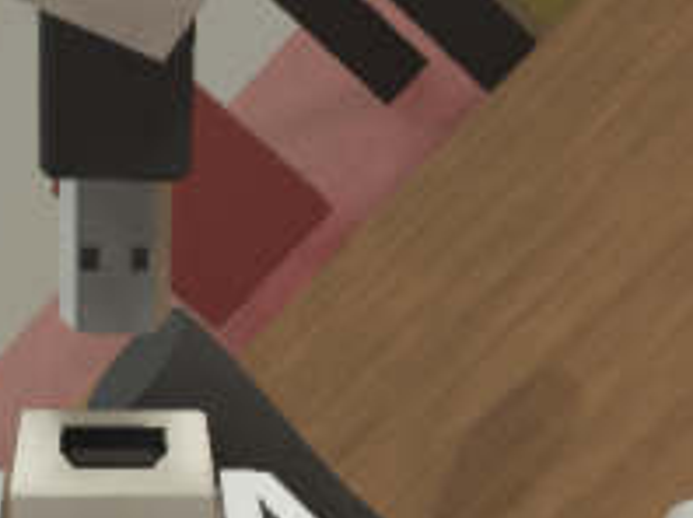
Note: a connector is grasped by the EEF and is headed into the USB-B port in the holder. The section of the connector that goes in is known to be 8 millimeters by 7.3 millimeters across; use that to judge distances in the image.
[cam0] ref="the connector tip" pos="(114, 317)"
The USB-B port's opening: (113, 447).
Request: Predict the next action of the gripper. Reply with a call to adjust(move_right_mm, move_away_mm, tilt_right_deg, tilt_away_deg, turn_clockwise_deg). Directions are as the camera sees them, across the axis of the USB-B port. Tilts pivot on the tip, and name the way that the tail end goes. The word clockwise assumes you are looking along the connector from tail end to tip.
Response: adjust(0.0, 0.0, 0, 0, 0)
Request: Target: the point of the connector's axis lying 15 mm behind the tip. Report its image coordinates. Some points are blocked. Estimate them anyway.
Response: (116, 117)
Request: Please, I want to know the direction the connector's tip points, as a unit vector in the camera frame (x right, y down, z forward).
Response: [-0.02, 0.94, 0.34]
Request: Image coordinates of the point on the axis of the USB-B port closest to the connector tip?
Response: (114, 316)
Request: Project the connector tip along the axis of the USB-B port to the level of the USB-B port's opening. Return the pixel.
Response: (113, 447)
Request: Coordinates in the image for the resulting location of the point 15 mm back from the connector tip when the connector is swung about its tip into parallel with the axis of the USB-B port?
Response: (116, 118)
